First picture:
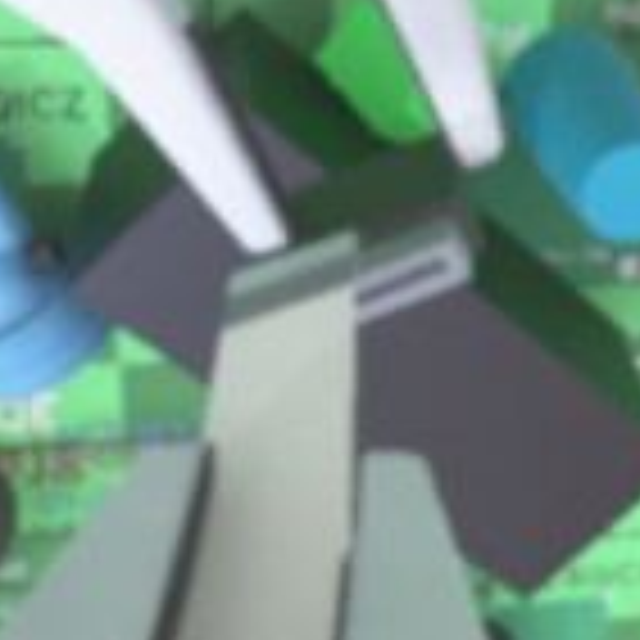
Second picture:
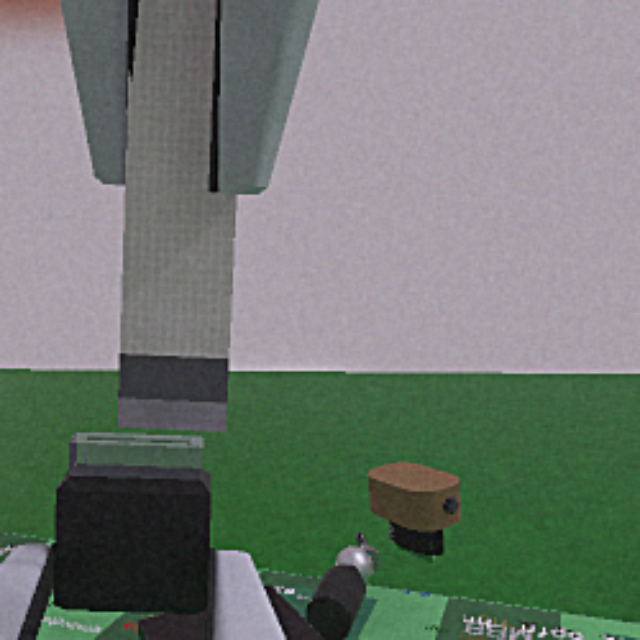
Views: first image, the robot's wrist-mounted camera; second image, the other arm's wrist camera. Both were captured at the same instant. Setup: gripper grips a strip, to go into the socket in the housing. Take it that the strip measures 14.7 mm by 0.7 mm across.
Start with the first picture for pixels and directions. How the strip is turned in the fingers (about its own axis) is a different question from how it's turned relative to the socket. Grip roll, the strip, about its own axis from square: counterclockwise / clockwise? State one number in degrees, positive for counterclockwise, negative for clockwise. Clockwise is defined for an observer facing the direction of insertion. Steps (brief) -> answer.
Across its tip, its midline runs from (232, 277) to (355, 232)
Square in the fingers, that would run from (225, 254) to (361, 256)
So it's rolled about 25° counterclockwise
So: 25
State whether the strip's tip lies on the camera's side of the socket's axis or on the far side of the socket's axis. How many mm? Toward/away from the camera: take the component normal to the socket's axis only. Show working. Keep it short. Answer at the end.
The first picture: tip at (293, 255), socket at (384, 289)
The second picture: tip at (171, 428), socket at (138, 439)
Let g be the gap along the axis, d the offset away from the first picture's camera, and s the offset to the right in the first picture
s ≈ -10.3 mm
In the first picture it looks -4.0 mm out along the axis: 0.57 g + 0.82 d + 0.05 s = -4.0
In the second picture it looks 1.5 mm out along the axis: 0.96 g + 0.23 d + 0.15 s = 1.5
Solving: g = 5.0 mm, d = -7.7 mm
So: 7.7 mm to the camera's side
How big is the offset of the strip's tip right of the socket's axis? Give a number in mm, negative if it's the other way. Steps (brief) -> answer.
Tip at (293, 255), socket at (384, 289)
Gap along the axis ≈ 5.0 mm
Pushed straight in, it lands at (296, 230)
Its miss has a component of 90.0 px left
Scale that way ≈ 8.75 px/mm
Offset = 90.0 / 8.75 = 10.3 mm
So: -10.3
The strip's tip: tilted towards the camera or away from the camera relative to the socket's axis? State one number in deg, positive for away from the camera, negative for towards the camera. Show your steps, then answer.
Tip at (293, 255)
30 mm back along its center line: (274, 443)
If it were straight, that would be at (274, 443)
The difference has a component of 0.0 px away from the camera
At about 8.77 px/mm, that's 0.0 / 8.77 = 0.0 mm
Its back end leans asin(0.0 / 30) = 0° that way
So: 0
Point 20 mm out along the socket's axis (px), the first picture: (385, 402)
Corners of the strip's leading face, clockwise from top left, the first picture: (231, 275), (354, 230), (356, 235), (234, 280)
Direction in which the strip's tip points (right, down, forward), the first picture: [-0.07, -0.43, 0.90]
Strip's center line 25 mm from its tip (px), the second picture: (178, 243)
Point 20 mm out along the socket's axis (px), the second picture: (143, 308)
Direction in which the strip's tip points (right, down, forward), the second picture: [-0.05, 0.99, 0.09]
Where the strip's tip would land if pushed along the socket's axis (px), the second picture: (170, 465)
